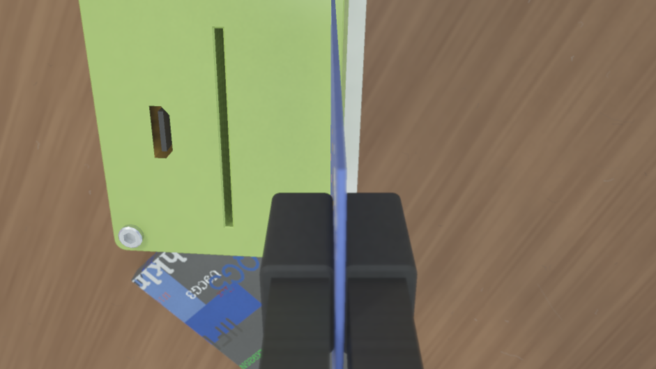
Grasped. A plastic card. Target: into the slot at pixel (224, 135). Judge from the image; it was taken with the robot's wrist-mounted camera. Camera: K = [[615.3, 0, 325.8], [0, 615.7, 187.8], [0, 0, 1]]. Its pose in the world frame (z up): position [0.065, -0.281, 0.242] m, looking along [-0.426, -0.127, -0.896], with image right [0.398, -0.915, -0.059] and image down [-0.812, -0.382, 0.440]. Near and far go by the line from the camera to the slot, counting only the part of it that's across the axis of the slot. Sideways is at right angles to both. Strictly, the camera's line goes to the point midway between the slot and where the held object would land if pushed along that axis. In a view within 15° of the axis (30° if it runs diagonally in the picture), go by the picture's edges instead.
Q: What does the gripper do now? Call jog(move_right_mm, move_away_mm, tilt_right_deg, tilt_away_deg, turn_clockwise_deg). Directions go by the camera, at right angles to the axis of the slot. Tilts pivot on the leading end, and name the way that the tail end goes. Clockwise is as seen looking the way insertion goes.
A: jog(-23.4, 19.3, -4, 0, 1)
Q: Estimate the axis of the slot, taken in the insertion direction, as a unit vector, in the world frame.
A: [0.00, 0.00, -1.00]
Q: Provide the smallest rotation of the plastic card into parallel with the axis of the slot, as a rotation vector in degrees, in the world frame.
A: [-4, 0, 0]
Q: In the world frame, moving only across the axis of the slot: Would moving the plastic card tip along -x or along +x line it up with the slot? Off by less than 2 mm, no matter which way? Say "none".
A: -x
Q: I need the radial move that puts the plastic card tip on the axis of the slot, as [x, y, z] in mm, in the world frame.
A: [-20.1, 22.7, 0.0]
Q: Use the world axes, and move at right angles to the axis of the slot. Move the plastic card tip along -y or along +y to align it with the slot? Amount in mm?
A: +y, 22.7 mm
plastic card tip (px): (332, 115)
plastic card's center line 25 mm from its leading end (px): (333, 159)
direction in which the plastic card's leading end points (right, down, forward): [0.00, -0.46, 0.89]
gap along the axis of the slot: 9.5 mm
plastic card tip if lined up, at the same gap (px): (216, 149)
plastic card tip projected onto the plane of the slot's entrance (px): (334, 103)
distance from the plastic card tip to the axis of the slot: 30.4 mm
